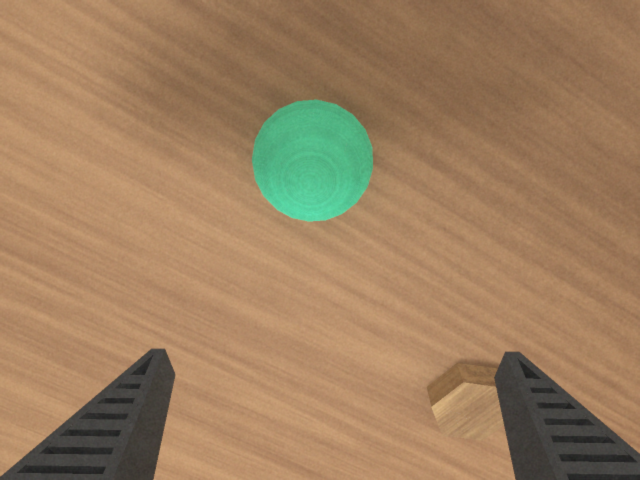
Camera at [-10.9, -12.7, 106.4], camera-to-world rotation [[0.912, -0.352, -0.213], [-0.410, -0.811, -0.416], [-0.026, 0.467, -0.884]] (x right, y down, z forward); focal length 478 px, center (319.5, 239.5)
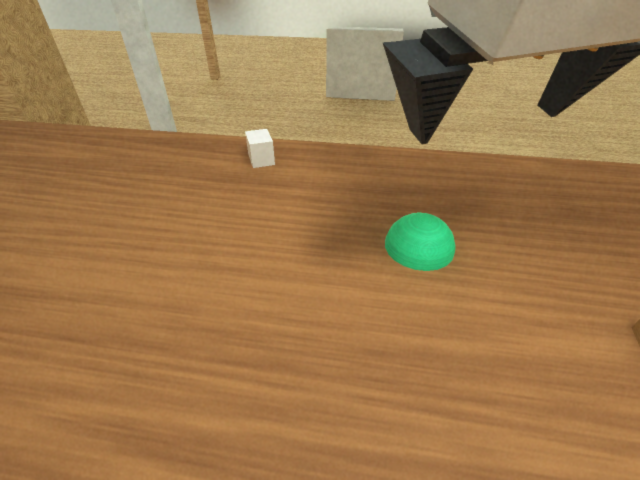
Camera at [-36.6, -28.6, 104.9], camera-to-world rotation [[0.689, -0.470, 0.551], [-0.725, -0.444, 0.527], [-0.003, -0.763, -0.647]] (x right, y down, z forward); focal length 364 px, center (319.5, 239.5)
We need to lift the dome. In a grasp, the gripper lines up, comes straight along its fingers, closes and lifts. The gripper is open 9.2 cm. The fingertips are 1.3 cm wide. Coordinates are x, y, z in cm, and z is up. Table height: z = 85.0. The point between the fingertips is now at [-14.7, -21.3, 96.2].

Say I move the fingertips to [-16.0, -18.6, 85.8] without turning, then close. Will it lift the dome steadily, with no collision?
Yes

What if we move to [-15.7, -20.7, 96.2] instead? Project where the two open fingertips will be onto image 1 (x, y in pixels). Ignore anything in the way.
[130, 359] and [458, 361]

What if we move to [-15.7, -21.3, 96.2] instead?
[138, 373] and [461, 376]

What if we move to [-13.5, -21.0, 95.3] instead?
[206, 322] and [527, 324]

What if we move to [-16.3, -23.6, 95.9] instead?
[169, 421] and [463, 425]
